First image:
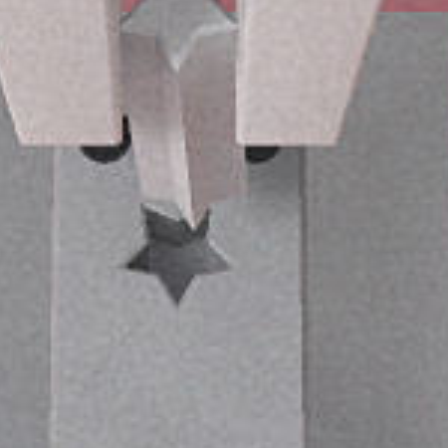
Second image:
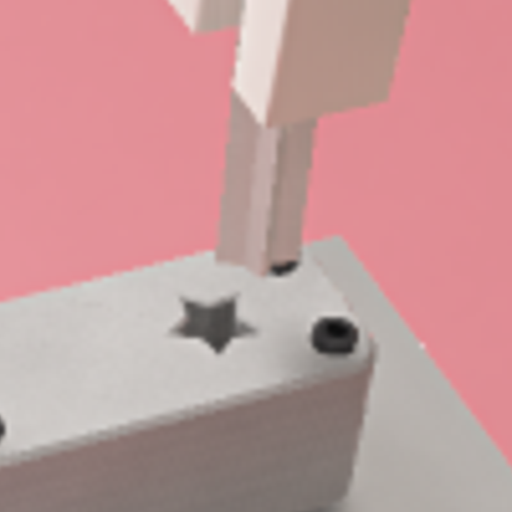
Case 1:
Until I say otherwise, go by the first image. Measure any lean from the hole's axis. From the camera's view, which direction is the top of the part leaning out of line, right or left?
Left
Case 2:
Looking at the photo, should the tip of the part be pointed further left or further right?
It should be pointed further left.
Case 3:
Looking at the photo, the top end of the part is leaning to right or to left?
left
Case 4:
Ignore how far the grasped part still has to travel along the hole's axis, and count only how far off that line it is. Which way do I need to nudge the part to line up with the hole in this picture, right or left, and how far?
Left, 1.7 mm
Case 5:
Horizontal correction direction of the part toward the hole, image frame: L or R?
L
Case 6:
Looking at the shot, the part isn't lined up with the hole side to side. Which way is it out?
Right
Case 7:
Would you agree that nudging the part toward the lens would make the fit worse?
No
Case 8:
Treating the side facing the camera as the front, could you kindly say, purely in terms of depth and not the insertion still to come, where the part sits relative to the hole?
Behind it
